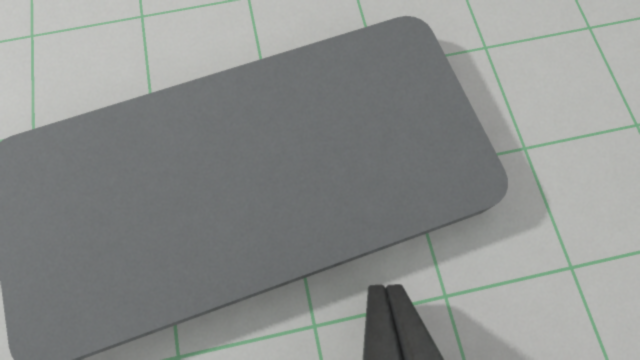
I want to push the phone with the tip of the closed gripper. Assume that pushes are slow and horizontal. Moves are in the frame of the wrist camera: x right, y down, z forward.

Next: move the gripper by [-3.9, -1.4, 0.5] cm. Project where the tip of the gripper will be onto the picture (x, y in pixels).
[241, 247]

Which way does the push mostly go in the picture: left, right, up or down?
left

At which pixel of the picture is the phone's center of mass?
[247, 174]

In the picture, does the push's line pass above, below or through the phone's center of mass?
Below it

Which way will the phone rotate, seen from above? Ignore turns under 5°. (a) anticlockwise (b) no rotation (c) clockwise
c

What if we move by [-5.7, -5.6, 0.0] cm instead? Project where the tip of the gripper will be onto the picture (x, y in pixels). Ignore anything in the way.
[174, 92]
